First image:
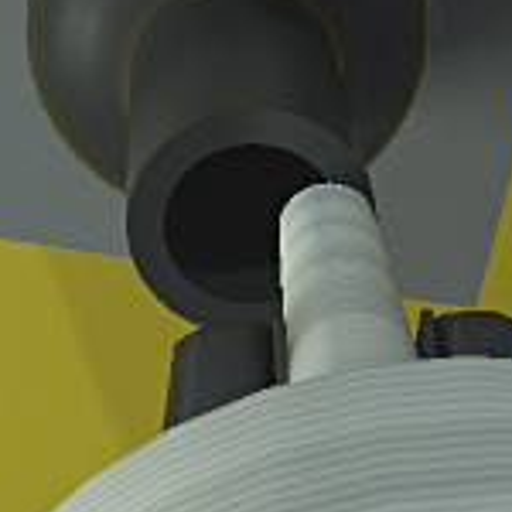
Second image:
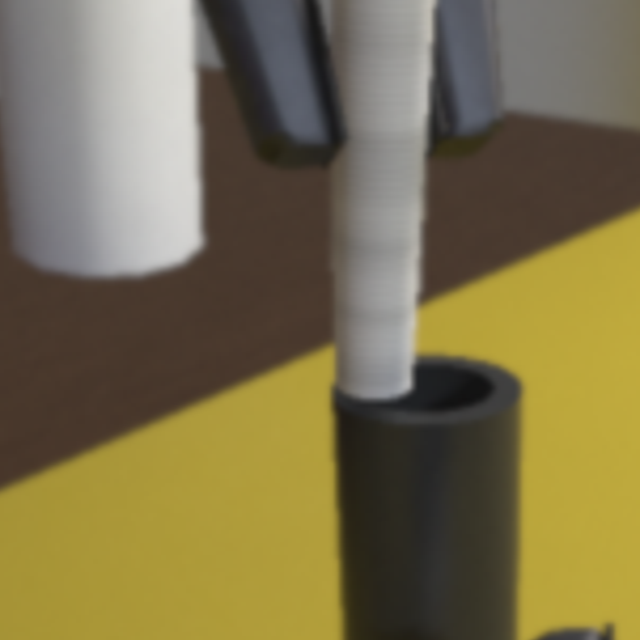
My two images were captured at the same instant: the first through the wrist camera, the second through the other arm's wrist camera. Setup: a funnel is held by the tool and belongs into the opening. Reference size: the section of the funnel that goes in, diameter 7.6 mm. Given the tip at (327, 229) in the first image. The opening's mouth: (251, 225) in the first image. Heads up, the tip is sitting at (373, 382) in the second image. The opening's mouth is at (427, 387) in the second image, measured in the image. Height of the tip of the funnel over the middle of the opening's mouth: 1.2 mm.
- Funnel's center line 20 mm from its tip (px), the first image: (352, 363)
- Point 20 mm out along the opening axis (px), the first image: (270, 384)
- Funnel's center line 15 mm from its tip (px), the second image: (377, 202)
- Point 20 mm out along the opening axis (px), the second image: (424, 142)
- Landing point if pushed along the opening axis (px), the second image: (373, 395)
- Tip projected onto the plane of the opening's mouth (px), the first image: (326, 221)
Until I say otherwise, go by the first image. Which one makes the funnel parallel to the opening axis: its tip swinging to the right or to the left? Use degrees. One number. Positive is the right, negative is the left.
-1
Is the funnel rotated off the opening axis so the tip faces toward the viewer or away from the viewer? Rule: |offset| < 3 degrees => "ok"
Away
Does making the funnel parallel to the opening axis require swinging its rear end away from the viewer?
Yes
